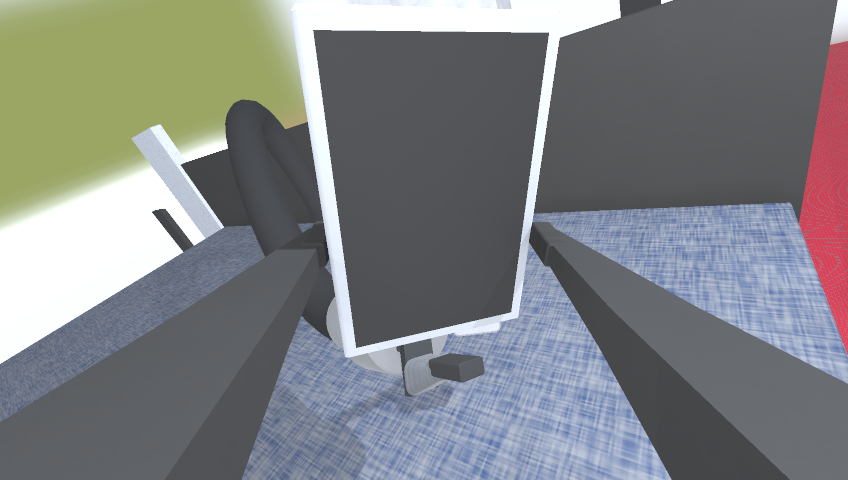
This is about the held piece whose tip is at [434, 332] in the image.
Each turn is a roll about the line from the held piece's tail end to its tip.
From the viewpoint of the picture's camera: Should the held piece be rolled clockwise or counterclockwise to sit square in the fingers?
clockwise
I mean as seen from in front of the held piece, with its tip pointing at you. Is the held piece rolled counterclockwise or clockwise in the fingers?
clockwise
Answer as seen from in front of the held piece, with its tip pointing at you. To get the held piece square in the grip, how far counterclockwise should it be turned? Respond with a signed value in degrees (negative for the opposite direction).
16
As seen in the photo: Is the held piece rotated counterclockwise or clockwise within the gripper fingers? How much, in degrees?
counterclockwise, 16°
